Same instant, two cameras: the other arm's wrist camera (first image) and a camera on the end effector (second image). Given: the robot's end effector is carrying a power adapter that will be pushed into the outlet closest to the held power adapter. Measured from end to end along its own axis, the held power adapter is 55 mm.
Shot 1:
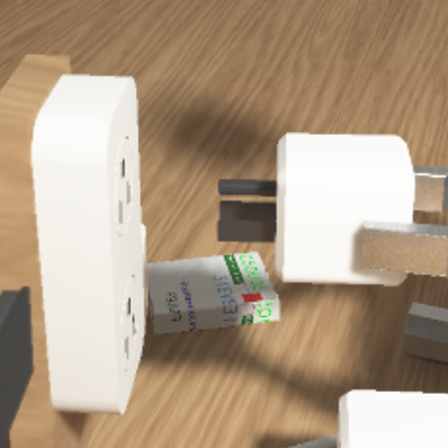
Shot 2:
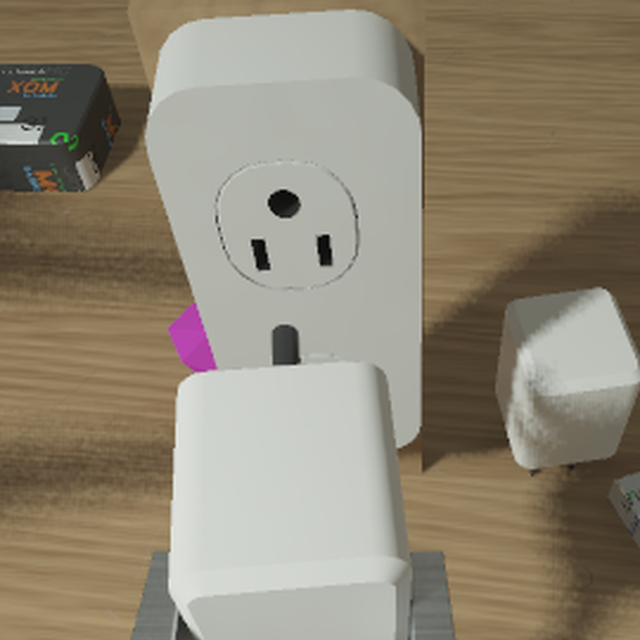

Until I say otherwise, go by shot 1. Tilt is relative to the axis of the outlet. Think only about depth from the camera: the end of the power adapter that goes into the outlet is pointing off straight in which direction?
Toward the camera
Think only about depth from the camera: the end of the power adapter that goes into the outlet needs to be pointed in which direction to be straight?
Away from the camera
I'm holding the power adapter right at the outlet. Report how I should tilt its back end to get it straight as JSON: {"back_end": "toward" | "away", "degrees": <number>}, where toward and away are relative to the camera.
{"back_end": "toward", "degrees": 2.7}
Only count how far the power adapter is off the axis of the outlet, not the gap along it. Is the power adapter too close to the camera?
No.
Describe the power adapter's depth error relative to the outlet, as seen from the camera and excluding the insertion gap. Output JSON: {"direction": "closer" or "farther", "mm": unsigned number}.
{"direction": "farther", "mm": 2}
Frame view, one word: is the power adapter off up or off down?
down
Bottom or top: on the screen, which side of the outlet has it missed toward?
bottom
